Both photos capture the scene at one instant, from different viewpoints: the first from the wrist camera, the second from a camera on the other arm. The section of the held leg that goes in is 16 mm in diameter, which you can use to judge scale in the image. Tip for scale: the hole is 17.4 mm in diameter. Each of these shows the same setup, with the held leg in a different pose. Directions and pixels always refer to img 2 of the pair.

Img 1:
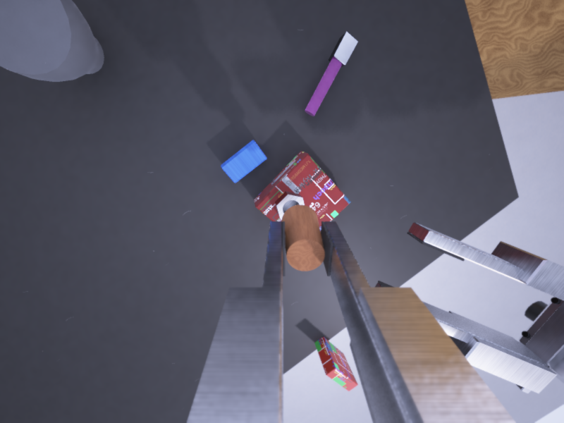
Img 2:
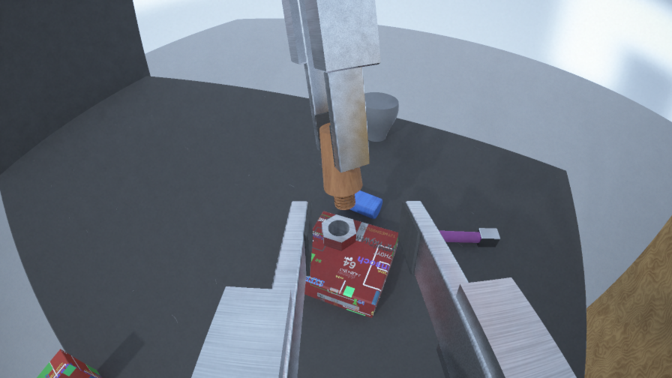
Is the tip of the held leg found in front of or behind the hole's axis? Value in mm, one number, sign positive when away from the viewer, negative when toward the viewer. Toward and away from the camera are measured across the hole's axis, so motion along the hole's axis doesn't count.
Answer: +2.2

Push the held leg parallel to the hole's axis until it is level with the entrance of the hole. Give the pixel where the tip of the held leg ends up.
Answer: (344,226)

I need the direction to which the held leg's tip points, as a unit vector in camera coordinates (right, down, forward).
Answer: [0.12, 0.84, 0.53]

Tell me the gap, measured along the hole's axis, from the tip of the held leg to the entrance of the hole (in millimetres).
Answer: 24.8

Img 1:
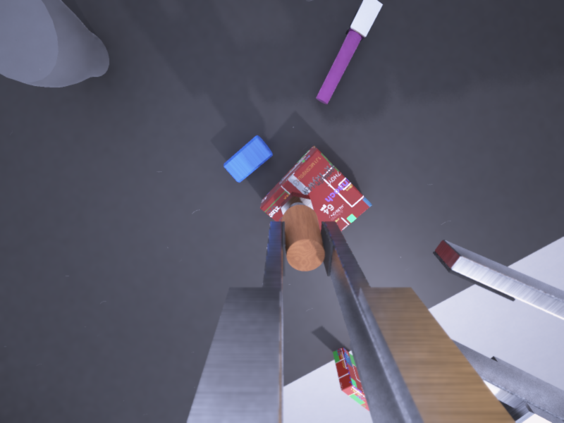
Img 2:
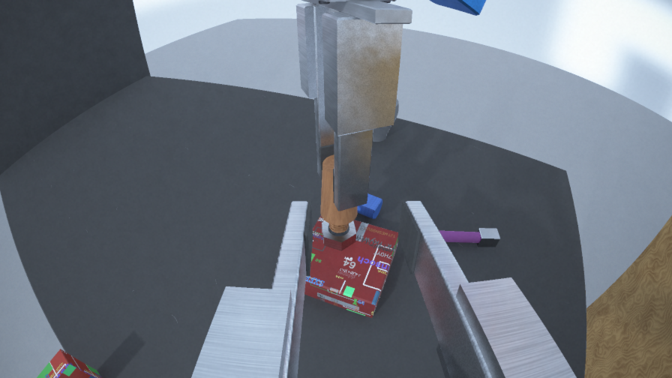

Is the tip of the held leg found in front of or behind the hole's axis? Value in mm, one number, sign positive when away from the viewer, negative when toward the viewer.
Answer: 0.0

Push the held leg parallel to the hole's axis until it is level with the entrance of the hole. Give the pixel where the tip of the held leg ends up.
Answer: (338,228)

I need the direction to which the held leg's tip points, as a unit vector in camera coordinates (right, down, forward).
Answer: [0.02, 0.75, 0.66]

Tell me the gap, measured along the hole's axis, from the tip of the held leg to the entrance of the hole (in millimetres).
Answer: 2.6

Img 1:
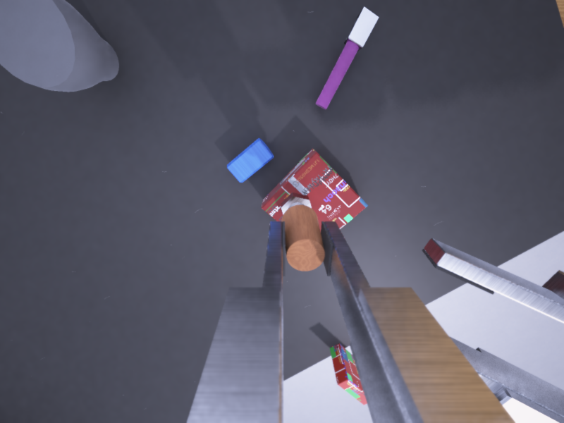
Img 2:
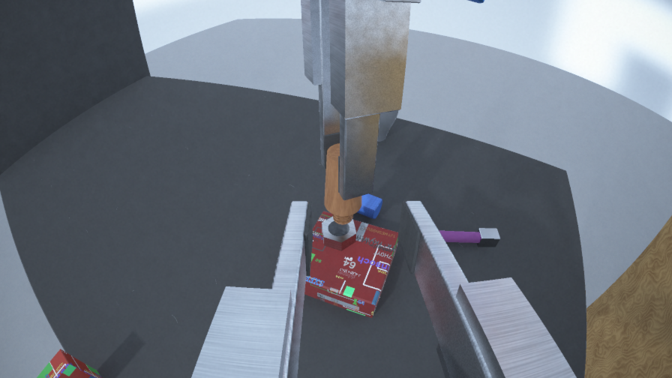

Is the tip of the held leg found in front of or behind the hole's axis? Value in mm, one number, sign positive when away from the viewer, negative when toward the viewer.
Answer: +1.4

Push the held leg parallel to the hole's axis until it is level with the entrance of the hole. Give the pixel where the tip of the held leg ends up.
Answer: (342,226)

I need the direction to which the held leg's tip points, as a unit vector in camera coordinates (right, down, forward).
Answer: [0.02, 0.75, 0.66]

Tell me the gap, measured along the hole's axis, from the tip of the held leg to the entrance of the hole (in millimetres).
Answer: 11.0

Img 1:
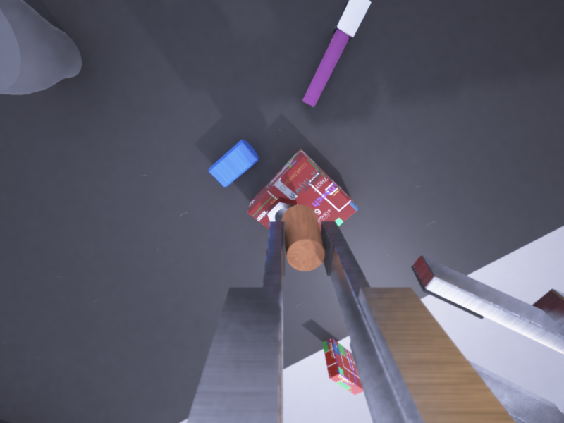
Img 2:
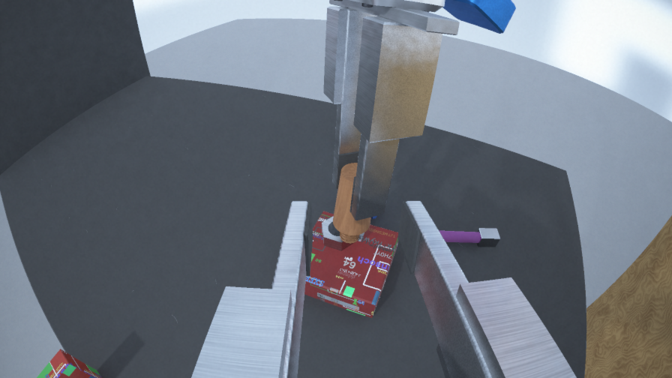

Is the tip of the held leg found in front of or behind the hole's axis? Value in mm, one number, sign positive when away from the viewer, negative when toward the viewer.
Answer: -8.7

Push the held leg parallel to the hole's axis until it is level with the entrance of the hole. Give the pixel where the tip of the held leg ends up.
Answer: (349,236)

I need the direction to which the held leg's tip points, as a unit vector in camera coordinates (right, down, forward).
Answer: [-0.04, 0.77, 0.63]

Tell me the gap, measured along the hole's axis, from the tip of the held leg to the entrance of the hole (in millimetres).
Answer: 0.7

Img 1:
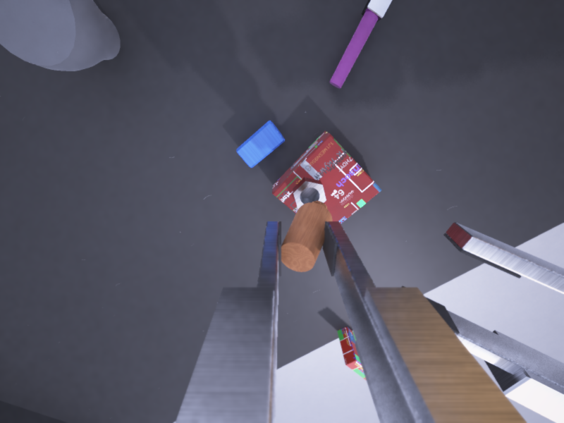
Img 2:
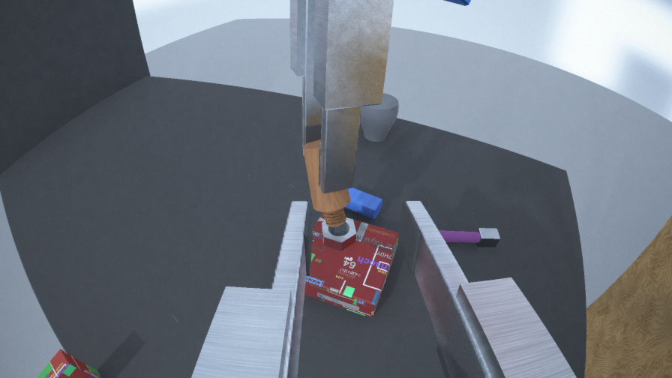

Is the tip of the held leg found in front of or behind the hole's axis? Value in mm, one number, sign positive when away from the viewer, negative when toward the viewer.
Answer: -6.7

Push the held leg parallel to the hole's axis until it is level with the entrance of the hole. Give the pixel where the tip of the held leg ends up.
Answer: (336,234)

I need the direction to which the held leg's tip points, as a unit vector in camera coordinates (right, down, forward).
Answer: [0.20, 0.90, 0.39]

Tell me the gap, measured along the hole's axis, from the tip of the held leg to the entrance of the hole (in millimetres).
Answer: 15.0
